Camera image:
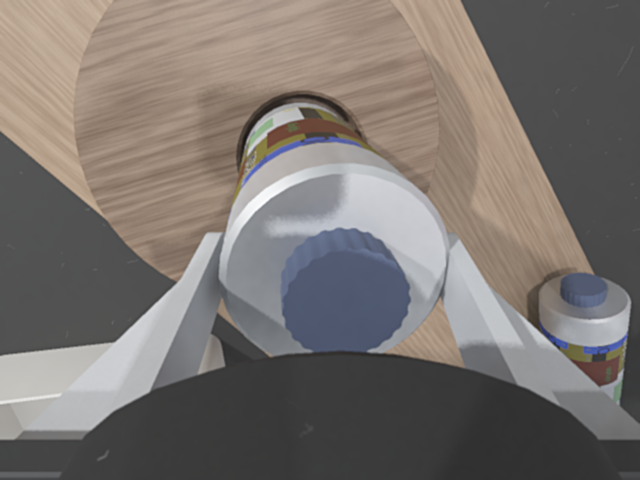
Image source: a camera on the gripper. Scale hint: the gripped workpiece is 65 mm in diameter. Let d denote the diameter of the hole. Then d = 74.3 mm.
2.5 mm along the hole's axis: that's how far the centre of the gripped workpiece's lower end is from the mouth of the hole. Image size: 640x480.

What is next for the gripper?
It's lined up and straight, so push it straight in.

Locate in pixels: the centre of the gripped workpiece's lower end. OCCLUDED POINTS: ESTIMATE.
(301, 161)

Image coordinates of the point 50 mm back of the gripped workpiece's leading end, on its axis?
(309, 187)

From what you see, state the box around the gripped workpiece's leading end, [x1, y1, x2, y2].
[247, 106, 352, 210]

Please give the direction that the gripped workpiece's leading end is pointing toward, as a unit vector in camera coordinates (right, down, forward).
[-0.14, -0.42, 0.90]

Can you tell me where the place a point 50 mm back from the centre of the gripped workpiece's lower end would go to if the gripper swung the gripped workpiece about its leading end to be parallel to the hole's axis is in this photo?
(310, 187)

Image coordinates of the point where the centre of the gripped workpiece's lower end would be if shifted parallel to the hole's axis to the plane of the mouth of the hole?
(300, 160)
